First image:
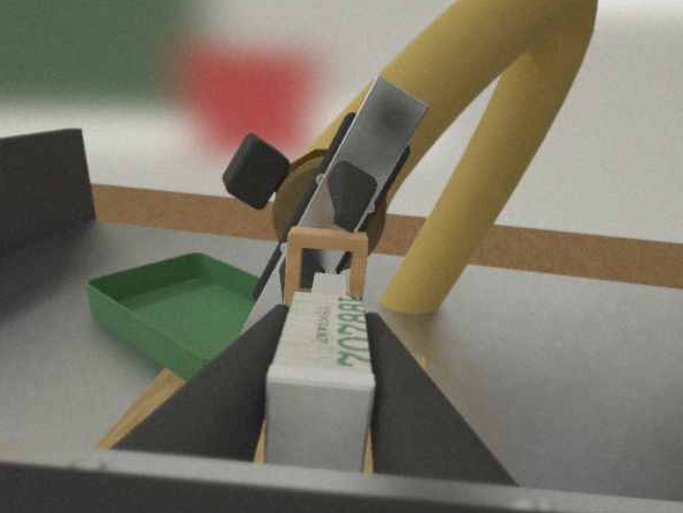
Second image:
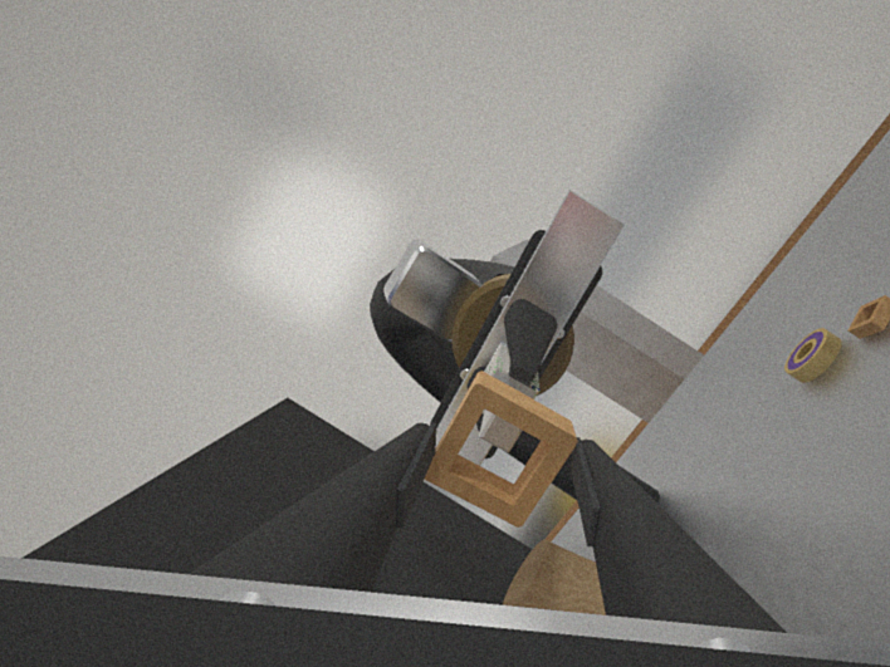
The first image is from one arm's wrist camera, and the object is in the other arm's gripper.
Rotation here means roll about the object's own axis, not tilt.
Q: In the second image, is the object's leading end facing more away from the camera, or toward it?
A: Away
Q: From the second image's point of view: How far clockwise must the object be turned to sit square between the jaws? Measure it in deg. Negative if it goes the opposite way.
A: -24
